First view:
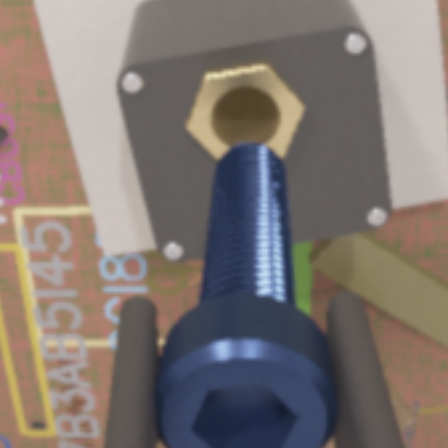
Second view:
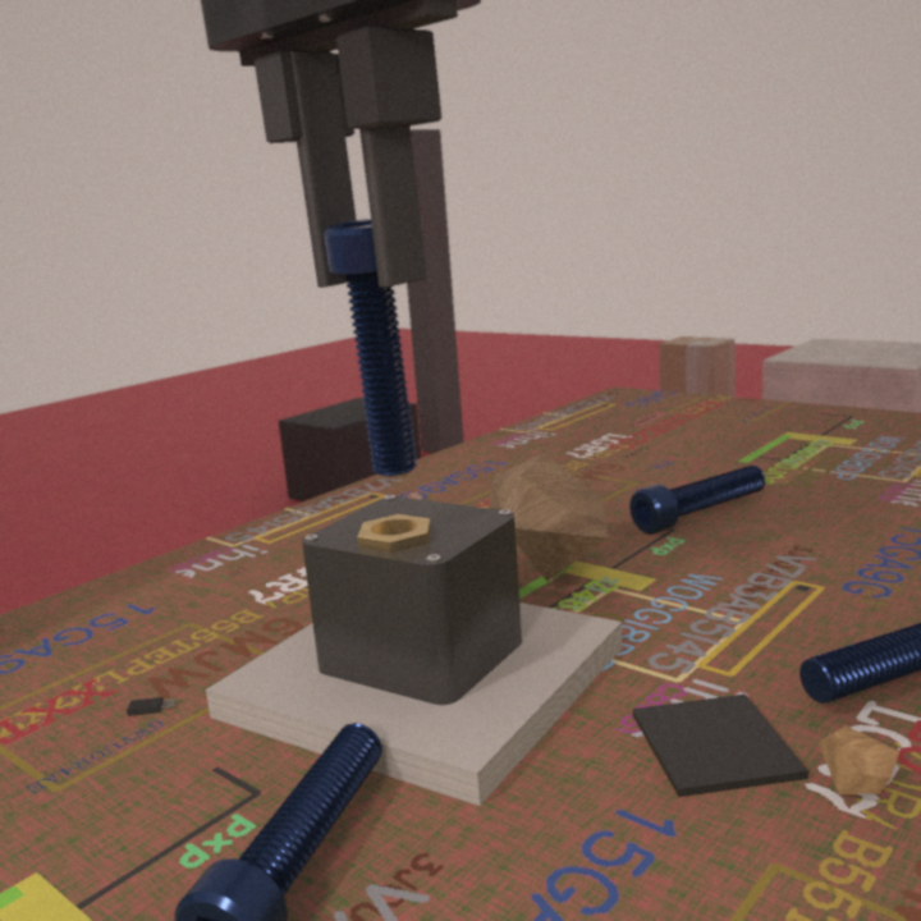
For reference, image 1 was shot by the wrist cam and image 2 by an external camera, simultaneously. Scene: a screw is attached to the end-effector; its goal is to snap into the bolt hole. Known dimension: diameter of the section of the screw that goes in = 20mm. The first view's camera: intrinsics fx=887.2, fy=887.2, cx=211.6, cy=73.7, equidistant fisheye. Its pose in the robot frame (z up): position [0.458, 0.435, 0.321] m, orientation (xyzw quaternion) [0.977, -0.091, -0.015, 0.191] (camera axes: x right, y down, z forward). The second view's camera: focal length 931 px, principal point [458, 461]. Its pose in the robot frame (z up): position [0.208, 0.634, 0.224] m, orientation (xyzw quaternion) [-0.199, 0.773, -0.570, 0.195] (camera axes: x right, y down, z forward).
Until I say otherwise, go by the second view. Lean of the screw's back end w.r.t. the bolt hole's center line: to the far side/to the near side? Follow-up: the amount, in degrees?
6° to the near side

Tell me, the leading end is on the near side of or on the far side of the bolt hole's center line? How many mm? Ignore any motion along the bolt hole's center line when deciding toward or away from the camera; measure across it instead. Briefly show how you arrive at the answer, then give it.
The second view: leading end at [395, 468], bolt hole at [394, 527]
The first view: leading end at [250, 174], bolt hole at [245, 118]
Let g be the gap along the axis, d the offset away from the second view's camera, and s the offset to the right in the second view
s ≈ 3.0 mm
In the second view it looks 25.7 mm out along the axis: 0.94 g + 0.33 d = 25.7
In the first view it looks -0.2 mm across the axis (right is positive): 0.67 d - 0.74 s = -0.2
Solving: g = 26.3 mm, d = 3.0 mm
Final answer: 3.0 mm to the far side

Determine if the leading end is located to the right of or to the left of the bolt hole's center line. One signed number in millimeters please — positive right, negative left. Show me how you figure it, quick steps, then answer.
Leading end at [395, 468], bolt hole at [394, 527]
Gap along the axis ≈ 26.2 mm
Pushed straight in, it lands at [400, 524]
Its miss has a component of 6.8 px right
Scale that way ≈ 2.25 px/mm
Offset = 6.8 / 2.25 = 3.0 mm
Final answer: 3.0

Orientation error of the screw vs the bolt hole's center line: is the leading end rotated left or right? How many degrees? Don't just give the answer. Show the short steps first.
Leading end at [395, 468]
50 mm back along its center line: [380, 358]
If it were straight, that would be at [384, 355]
The difference has a component of 4.4 px left
At about 2.37 px/mm, that's 4.4 / 2.37 = 1.9 mm
Its back end leans asin(1.9 / 50) = 2° that way, so its leading end points right
Final answer: 2° right
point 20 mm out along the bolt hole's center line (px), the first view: [248, 149]
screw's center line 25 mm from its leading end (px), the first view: [249, 214]
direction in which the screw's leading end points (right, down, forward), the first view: [0.05, -0.28, 0.96]
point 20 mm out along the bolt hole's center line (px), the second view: [389, 484]
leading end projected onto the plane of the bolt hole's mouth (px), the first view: [246, 132]

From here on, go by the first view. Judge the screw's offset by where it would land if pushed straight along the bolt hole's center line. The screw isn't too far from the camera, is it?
Yes, it is.
